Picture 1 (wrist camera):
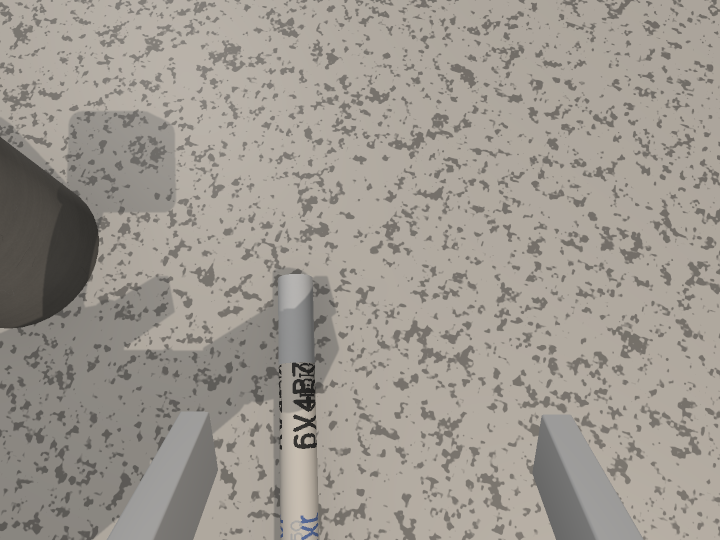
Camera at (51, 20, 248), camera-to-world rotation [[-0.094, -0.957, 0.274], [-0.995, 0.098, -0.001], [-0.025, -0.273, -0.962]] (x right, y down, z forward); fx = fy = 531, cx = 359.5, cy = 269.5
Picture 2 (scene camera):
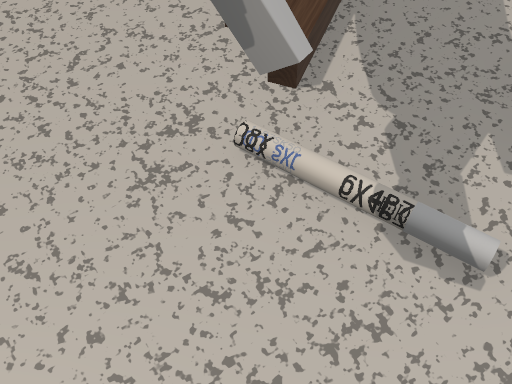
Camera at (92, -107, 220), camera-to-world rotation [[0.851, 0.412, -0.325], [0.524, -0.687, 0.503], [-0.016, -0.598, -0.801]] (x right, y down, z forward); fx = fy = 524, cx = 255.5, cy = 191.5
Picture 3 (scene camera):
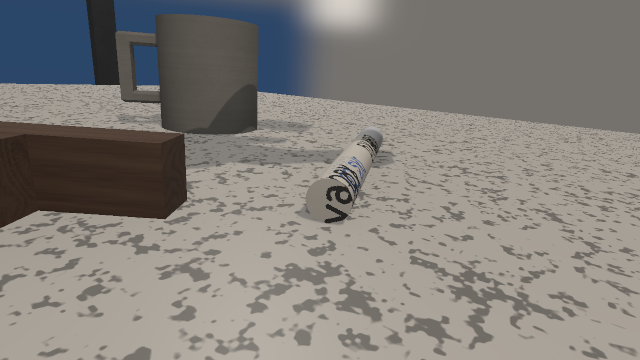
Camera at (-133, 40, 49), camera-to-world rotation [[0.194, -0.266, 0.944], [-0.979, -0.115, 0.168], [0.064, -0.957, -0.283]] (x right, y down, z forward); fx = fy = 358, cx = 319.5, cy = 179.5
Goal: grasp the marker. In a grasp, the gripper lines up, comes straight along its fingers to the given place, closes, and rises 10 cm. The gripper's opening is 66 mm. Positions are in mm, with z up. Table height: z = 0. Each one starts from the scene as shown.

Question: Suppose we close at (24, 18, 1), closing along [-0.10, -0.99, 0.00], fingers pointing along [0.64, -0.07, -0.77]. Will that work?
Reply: No

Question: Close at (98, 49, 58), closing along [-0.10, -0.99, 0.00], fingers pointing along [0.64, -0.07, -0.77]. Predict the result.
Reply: The fingers miss it, and close on air.
